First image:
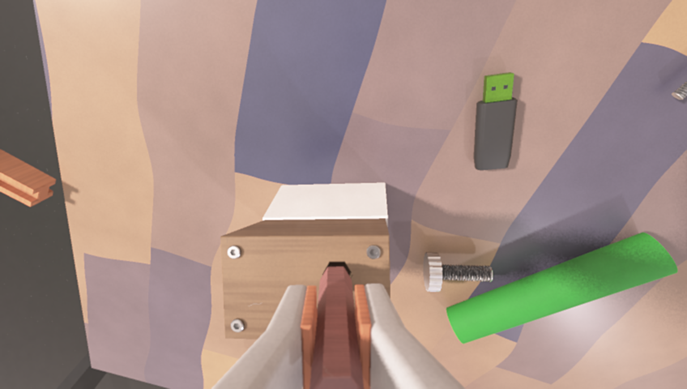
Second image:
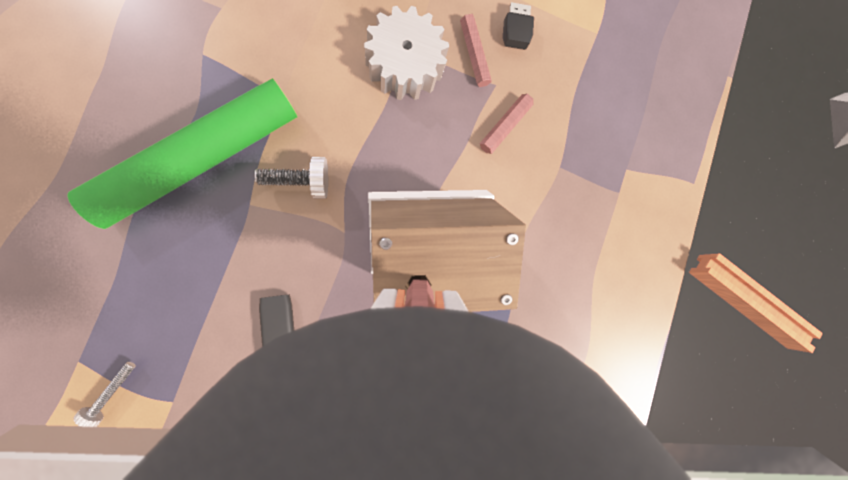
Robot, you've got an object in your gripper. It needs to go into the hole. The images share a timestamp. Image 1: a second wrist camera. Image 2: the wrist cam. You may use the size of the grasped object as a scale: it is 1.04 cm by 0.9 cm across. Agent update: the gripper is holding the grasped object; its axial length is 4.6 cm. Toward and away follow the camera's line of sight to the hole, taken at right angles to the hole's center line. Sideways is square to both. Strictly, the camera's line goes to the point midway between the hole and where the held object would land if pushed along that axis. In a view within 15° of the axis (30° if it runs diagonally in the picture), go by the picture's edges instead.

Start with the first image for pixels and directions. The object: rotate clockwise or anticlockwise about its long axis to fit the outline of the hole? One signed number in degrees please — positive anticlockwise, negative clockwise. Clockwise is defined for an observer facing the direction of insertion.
2
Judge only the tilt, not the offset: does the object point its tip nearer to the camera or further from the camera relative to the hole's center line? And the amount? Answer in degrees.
5° nearer
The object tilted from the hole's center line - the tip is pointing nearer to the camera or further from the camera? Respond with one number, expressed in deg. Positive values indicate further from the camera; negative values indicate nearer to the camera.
-5
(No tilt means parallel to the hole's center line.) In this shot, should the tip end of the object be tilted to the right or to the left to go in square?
It should be tilted to the right.
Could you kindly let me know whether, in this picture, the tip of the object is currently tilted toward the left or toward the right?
The tip is tilted toward the left.
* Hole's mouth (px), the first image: (337, 274)
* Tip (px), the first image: (335, 279)
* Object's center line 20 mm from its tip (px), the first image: (336, 314)
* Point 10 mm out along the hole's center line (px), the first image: (333, 284)
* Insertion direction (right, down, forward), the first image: [0.11, -0.05, 0.99]
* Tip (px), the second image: (420, 291)
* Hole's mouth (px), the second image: (418, 285)
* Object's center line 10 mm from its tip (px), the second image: (419, 300)
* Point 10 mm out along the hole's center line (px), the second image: (421, 297)
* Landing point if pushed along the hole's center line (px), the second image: (418, 285)
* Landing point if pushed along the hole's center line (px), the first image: (337, 274)
